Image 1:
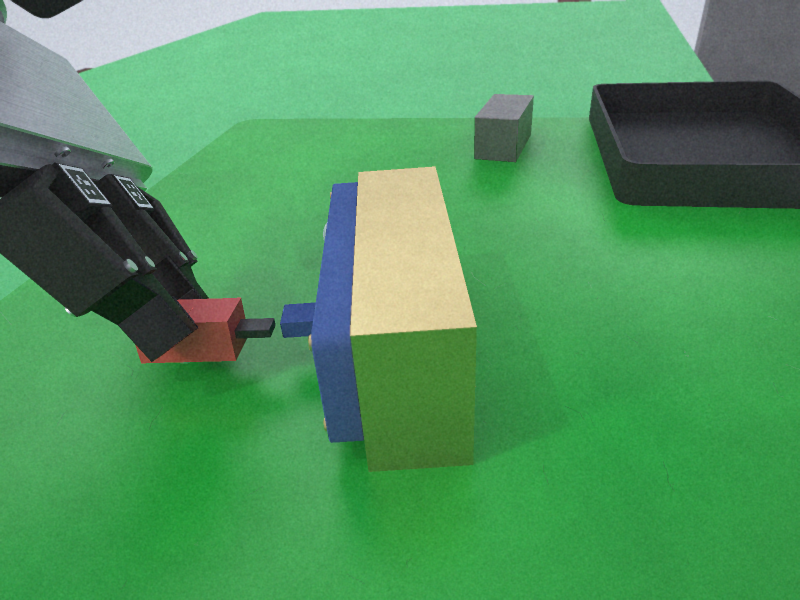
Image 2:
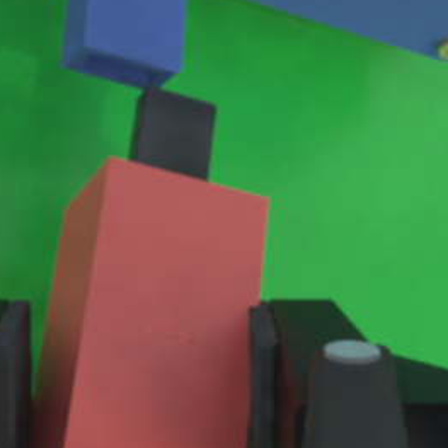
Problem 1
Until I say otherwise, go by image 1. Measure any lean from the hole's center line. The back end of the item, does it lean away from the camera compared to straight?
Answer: Yes
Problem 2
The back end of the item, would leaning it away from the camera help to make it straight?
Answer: No
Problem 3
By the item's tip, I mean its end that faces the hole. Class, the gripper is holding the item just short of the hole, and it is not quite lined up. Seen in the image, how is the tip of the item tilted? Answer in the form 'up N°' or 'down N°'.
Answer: down 2°
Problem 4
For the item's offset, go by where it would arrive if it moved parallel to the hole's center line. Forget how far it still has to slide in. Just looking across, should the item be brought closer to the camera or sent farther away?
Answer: farther away
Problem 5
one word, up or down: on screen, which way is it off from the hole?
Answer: down
